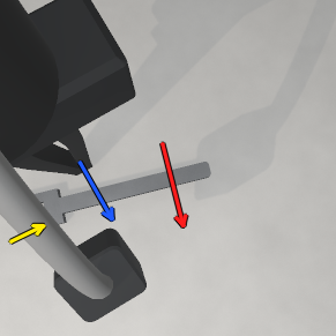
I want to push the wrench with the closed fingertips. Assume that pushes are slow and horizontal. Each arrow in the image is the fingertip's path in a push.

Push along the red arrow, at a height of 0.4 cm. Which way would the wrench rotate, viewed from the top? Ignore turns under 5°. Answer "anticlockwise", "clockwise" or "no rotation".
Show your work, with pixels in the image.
The push goes from (162, 143) to (183, 225).
In the image, it goes mostly down.
The center of mass is at (110, 193).
The push's line passes right of the center of mass.
Pushing down, right of the center of mass, turns it clockwise.
Answer: clockwise
